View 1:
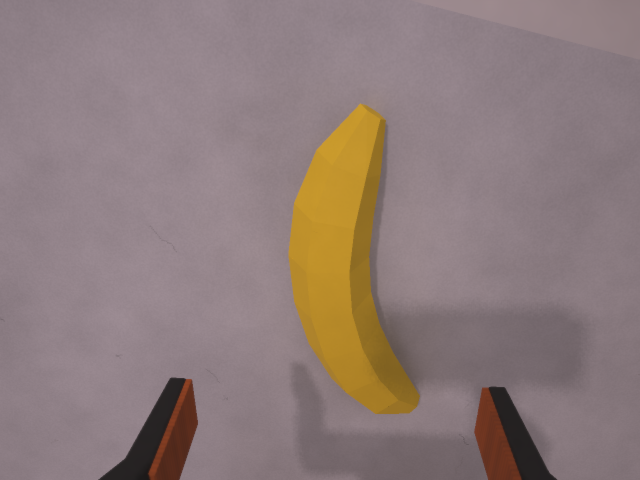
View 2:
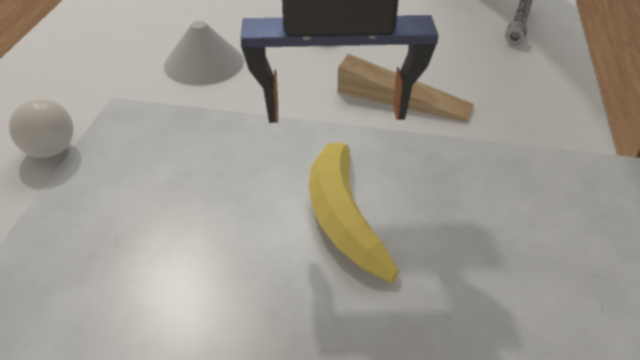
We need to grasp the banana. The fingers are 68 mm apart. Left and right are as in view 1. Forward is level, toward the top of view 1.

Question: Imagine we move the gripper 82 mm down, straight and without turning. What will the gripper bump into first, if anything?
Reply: The table

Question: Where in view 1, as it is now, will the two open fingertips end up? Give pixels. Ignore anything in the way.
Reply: (250, 248) and (427, 251)

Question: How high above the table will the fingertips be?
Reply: -7 mm

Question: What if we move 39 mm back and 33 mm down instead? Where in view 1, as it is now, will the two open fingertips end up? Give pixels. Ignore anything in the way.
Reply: (233, 418) and (438, 424)

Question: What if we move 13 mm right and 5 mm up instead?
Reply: (243, 418) and (538, 427)
